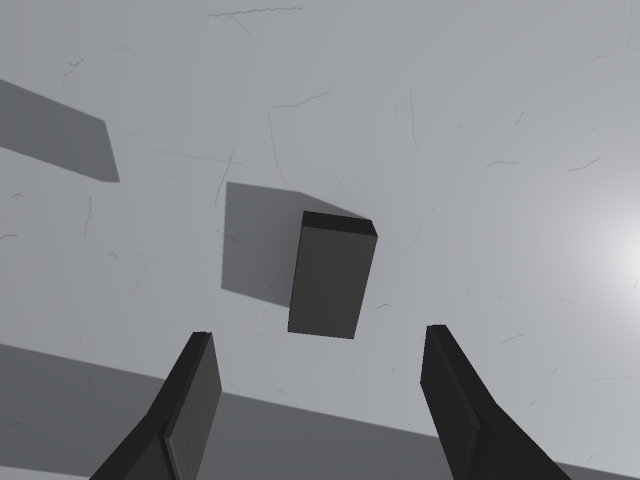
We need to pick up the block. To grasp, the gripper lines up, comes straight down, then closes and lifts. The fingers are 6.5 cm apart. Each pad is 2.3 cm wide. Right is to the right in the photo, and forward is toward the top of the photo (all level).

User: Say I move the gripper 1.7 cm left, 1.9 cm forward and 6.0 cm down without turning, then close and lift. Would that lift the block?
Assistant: No

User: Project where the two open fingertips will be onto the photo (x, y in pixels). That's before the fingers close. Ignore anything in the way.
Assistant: [207, 232] and [353, 228]

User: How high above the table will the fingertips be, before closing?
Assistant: 0.9 cm

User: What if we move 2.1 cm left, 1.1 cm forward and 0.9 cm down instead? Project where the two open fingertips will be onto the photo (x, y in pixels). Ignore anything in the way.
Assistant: [156, 316] and [356, 310]
